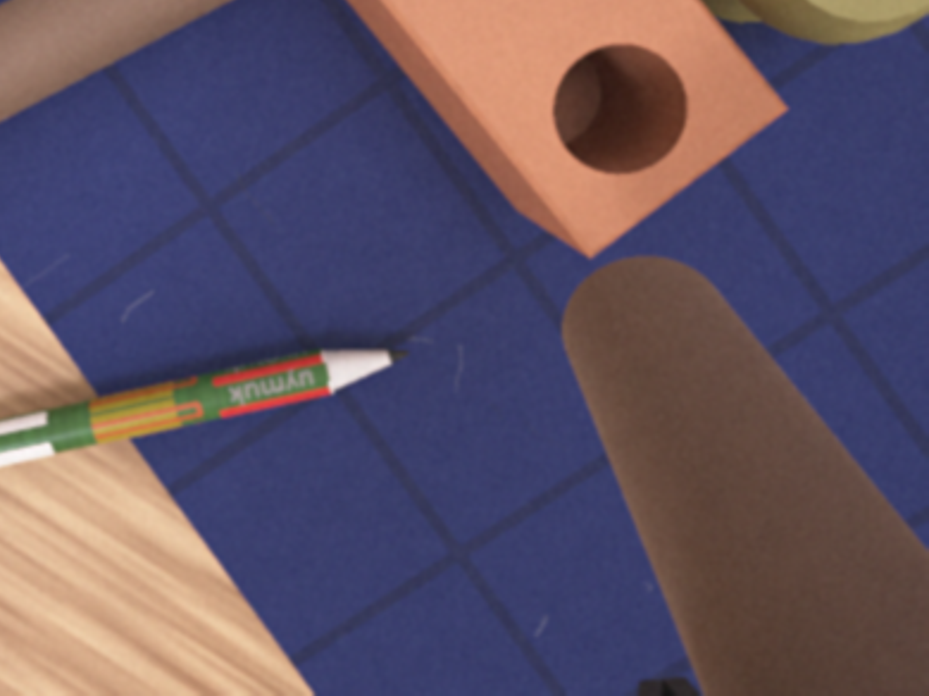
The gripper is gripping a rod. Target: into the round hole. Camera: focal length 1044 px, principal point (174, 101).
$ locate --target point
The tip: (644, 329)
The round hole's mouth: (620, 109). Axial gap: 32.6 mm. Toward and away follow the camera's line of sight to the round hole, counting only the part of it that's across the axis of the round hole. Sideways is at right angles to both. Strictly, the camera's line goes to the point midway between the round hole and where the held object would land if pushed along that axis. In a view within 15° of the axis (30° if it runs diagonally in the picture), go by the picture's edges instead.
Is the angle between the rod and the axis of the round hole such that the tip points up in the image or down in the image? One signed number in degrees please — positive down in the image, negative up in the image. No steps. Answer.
-11
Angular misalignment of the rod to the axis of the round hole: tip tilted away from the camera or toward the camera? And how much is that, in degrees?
away, 2°
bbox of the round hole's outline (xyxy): [552, 43, 687, 174]
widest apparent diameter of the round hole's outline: 135 px
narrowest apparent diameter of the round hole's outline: 129 px
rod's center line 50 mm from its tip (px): (780, 562)
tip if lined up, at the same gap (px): (704, 126)
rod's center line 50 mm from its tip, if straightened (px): (852, 485)
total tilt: 11°
